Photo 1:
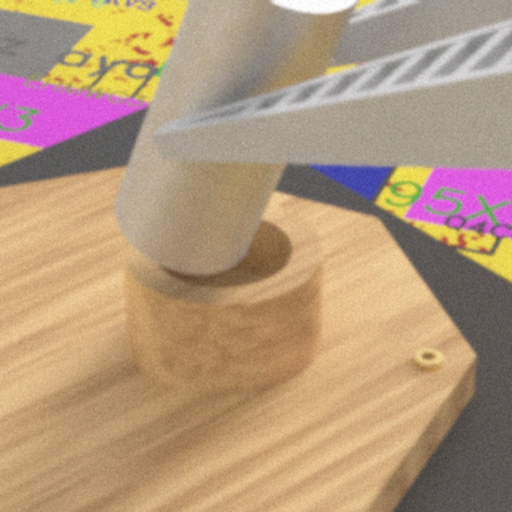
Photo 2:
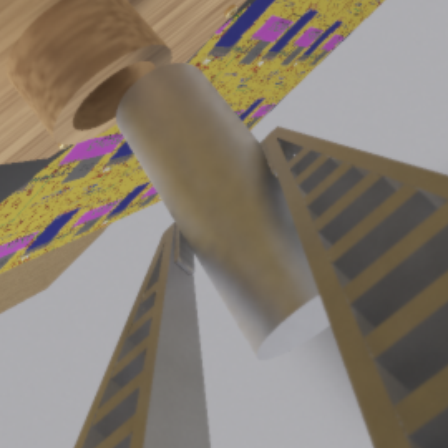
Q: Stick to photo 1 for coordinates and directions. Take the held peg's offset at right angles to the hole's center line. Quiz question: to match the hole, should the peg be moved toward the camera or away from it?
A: Away from it
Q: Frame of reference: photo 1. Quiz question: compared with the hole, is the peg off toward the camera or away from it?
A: Toward it
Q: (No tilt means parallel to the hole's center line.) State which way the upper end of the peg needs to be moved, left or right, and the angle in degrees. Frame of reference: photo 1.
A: Left, 18 degrees
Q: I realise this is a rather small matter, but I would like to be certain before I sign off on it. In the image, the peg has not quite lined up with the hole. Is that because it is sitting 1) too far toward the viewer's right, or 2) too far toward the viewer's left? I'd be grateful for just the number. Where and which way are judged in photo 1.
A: 2
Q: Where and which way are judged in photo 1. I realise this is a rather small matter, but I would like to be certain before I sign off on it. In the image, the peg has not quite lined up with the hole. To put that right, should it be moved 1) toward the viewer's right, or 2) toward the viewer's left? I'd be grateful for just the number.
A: 1
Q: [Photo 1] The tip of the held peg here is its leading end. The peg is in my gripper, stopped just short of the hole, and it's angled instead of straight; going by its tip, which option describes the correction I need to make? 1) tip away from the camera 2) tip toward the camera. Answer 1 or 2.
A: 2
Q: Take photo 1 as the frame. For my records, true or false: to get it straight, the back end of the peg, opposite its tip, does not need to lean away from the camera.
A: False
